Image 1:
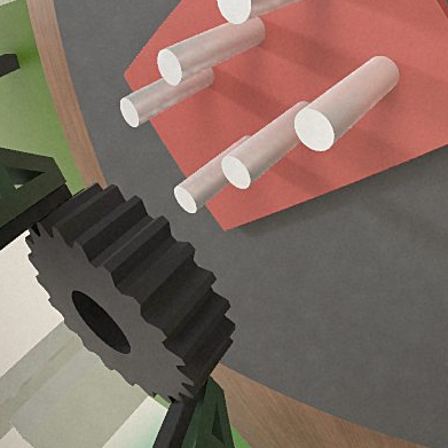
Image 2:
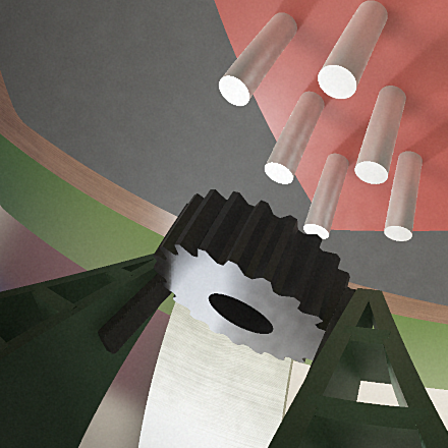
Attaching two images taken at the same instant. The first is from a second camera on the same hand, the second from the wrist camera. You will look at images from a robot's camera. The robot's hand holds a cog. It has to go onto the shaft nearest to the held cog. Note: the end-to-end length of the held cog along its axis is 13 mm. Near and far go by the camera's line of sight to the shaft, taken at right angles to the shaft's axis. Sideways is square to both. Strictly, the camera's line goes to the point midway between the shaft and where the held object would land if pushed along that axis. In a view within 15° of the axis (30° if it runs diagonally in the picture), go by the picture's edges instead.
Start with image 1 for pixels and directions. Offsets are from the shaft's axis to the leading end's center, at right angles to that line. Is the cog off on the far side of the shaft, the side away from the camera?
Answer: No
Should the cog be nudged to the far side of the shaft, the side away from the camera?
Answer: Yes
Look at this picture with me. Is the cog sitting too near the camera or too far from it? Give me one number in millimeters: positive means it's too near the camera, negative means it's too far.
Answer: +0.7 mm
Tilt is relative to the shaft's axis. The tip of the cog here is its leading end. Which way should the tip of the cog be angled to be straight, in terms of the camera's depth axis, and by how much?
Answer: Toward the camera, 8.6°
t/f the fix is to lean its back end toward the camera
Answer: false
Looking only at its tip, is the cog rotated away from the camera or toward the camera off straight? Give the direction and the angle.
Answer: Away from the camera, 8.6°
